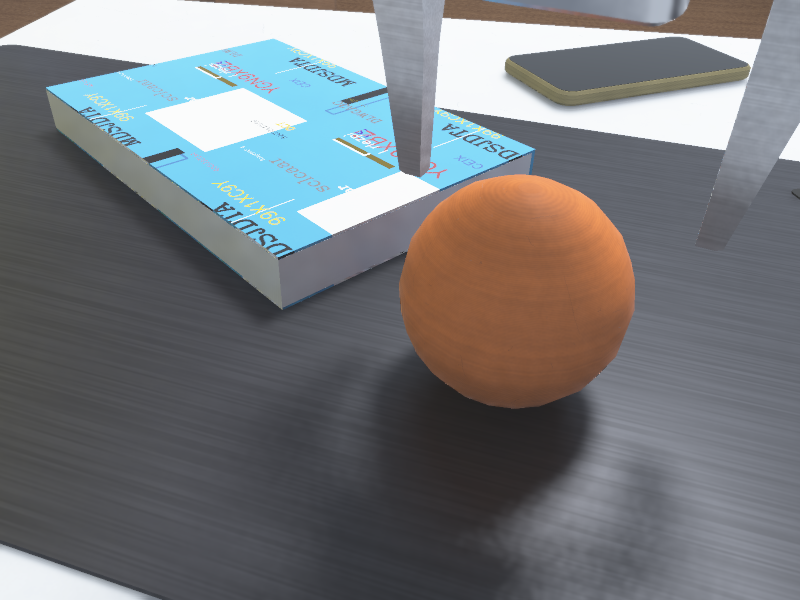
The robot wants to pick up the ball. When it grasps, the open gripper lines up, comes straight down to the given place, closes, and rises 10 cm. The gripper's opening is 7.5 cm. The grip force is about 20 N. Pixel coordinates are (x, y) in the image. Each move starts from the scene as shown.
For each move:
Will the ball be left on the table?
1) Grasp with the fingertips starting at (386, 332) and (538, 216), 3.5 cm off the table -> No.
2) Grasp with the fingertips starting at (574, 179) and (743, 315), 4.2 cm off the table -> Yes.
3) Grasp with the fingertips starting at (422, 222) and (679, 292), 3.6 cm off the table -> No.
